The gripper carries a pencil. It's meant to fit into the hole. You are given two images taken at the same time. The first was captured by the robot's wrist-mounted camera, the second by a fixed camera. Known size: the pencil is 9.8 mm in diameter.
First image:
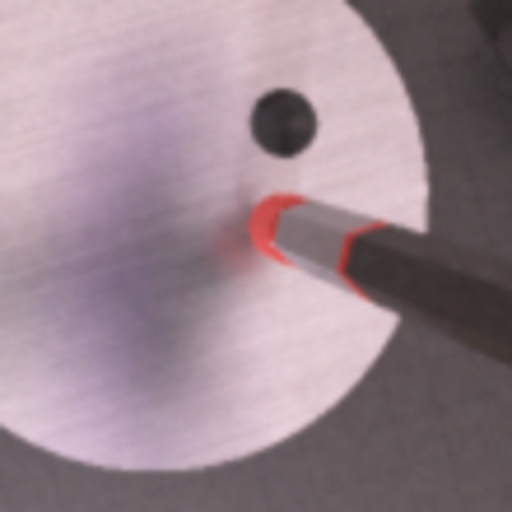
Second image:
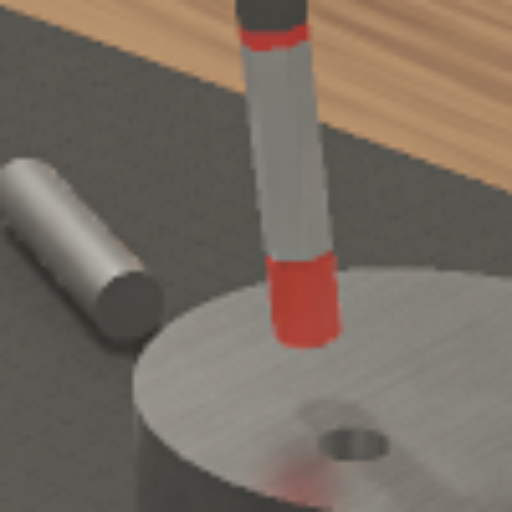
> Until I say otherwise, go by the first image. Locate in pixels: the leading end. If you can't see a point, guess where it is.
(280,224)
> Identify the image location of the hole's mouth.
(283,123)
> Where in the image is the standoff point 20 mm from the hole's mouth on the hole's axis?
(312,111)
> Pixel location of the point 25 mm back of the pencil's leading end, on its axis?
(329,243)
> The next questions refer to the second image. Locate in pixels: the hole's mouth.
(354,444)
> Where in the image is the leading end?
(308,339)
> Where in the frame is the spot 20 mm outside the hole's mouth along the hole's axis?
(357,315)
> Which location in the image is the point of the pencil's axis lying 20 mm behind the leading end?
(293,205)
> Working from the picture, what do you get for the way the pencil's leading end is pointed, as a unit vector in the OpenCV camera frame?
[0.07, 0.86, 0.50]
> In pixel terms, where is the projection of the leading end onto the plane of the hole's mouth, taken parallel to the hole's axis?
(307,397)
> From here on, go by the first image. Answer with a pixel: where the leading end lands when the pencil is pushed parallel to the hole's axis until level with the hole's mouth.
(268,226)
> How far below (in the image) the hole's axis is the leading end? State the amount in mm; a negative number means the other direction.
+15.8
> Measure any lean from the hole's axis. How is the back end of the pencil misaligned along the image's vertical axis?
Tilted down
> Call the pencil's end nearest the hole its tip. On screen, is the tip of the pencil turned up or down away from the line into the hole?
up
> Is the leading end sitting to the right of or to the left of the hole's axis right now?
left
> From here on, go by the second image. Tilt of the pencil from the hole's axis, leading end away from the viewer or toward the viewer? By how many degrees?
4° toward
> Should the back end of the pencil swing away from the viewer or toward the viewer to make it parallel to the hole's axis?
toward
